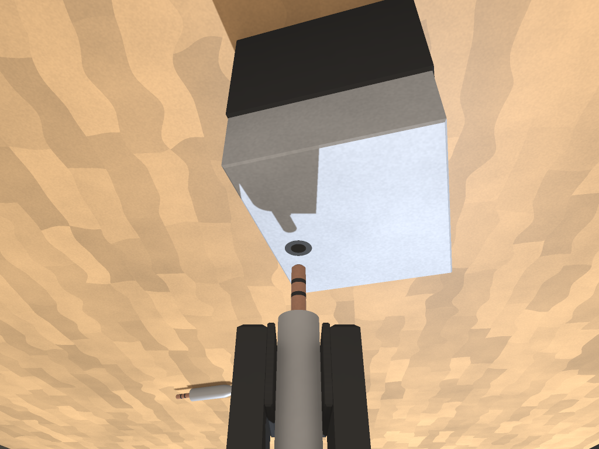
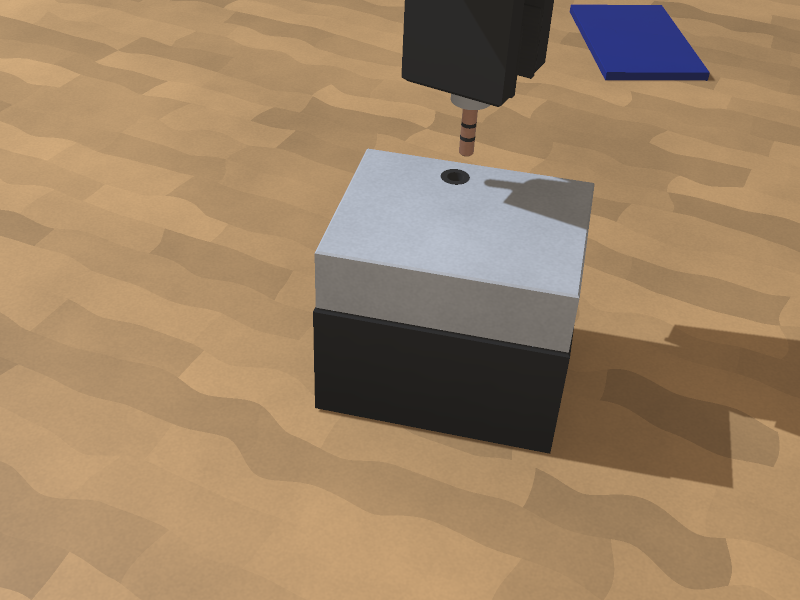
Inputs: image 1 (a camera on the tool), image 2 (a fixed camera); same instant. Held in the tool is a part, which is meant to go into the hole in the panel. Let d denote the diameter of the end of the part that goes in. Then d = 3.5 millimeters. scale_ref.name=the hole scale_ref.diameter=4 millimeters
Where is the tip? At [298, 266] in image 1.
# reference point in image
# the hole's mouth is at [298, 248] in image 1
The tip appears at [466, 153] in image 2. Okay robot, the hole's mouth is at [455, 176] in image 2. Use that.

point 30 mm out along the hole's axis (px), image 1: [298, 360]
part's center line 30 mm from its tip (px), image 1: [298, 390]
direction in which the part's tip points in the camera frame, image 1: [0.00, -0.79, 0.61]
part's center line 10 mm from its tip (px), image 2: [469, 116]
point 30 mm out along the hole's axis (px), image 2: [465, 61]
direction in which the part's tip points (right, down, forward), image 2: [-0.04, 0.77, 0.63]
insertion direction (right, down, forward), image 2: [-0.04, 0.77, 0.63]
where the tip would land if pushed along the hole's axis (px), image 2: [463, 179]
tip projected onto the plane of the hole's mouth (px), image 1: [298, 243]
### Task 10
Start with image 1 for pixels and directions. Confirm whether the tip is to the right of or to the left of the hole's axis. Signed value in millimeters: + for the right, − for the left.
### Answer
0.1
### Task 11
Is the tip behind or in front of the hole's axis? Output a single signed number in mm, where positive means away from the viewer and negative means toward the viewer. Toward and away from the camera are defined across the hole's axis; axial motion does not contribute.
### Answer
-2.3
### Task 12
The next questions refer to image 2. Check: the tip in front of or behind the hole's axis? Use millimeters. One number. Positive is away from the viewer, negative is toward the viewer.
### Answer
-0.9
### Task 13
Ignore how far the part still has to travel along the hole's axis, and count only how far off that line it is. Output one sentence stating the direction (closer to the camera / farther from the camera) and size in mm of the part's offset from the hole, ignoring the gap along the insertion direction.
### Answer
The part is 0.9 mm closer to the camera.
